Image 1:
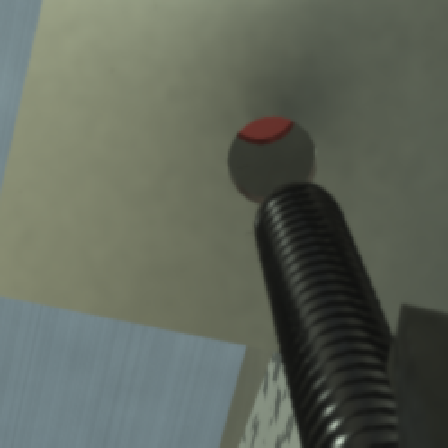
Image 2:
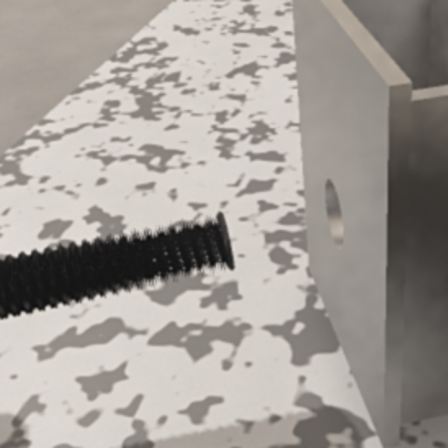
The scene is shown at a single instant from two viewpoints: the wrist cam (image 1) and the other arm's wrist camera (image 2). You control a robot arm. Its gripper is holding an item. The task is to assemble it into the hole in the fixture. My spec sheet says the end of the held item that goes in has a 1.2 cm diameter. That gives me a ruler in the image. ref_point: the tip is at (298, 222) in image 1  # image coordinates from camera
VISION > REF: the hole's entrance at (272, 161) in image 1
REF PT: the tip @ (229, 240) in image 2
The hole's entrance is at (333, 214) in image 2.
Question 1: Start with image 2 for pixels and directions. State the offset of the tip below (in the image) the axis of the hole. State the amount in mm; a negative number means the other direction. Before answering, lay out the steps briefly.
Tip at (229, 240), hole at (333, 214)
Gap along the axis ≈ 20.8 mm
Pushed straight in, it lands at (334, 221)
Its miss has a component of 7.6 px toward the bottom of the picture
Scale that way ≈ 5.22 px/mm
Offset = 7.6 / 5.22 = 1.5 mm
Final answer: 1.5

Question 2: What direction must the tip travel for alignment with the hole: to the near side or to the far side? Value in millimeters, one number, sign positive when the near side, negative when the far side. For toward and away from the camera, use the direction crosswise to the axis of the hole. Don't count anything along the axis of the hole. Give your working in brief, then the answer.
Image 2: tip at (229, 240), hole at (333, 214)
Image 1: tip at (298, 222), hole at (272, 161)
Let g be the gap along the axis, d the offset away from image 2's camera, and s the offset downward in image 2
s ≈ 1.5 mm
In image 2 it looks 20.6 mm out along the axis: 0.98 g + 0.2 d = 20.6
In image 1 it looks 8.1 mm out along the axis: 0.35 g + 0.93 d - 0.15 s = 8.1
Solving: g = 20.8 mm, d = 1.1 mm
Final answer: 1.1

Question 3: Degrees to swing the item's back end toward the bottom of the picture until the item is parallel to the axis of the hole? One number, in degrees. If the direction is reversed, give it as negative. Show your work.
Tip at (229, 240)
30 mm back along its center line: (71, 273)
If it were straight, that would be at (70, 268)
The difference has a component of 4.7 px toward the bottom of the picture
At about 5.42 px/mm, that's 4.7 / 5.42 = 0.9 mm
Its back end leans asin(0.9 / 30) = 2° that way, so its tip points toward the top of the picture
Final answer: -2
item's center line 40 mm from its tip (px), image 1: (353, 400)
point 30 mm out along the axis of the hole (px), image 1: (291, 249)
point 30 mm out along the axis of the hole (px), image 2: (179, 241)
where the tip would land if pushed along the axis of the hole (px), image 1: (284, 165)
